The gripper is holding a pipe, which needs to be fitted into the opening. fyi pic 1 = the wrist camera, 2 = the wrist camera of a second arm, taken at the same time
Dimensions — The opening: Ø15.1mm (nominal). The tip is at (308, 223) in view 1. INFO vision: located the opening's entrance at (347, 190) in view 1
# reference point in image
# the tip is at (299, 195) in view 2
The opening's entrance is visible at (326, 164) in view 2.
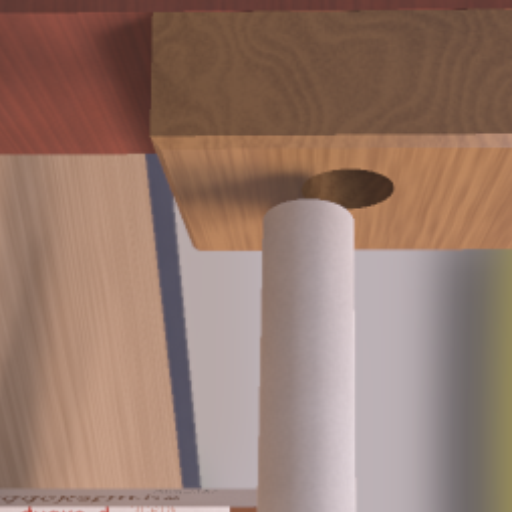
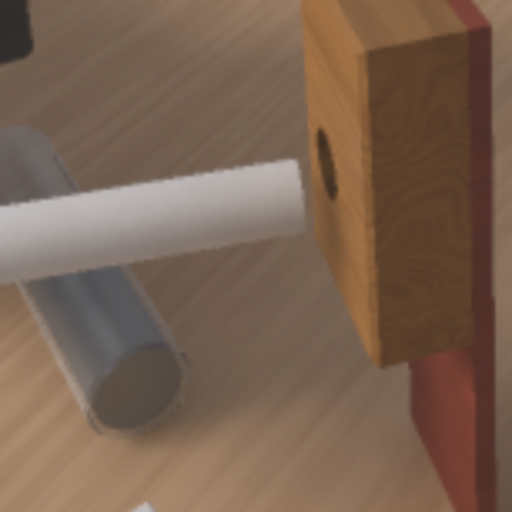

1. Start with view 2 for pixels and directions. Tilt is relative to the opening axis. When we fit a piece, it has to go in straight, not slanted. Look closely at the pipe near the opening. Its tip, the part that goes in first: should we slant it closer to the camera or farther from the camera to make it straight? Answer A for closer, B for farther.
B
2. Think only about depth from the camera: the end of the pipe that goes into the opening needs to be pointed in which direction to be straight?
Away from the camera
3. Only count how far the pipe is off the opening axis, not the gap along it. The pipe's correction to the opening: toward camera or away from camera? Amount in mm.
Toward camera, 4.3 mm.
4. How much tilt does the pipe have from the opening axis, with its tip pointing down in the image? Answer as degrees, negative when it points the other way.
3
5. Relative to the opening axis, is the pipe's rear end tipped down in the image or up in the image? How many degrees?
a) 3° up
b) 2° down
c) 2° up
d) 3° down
a
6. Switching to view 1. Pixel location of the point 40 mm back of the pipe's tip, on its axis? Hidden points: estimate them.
(306, 466)
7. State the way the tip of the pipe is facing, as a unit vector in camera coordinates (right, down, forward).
[0.01, -0.97, 0.22]
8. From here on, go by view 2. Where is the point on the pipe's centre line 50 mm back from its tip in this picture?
(44, 238)
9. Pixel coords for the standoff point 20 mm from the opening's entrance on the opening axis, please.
(228, 186)
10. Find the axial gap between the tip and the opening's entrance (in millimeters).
5.8 mm
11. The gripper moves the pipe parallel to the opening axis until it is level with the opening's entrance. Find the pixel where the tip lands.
(327, 188)
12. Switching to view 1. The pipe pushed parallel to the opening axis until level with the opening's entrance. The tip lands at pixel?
(308, 188)
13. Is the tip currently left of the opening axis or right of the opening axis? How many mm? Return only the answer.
left, 6.4 mm
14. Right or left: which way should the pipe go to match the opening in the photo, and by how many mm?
Right, 6.4 mm
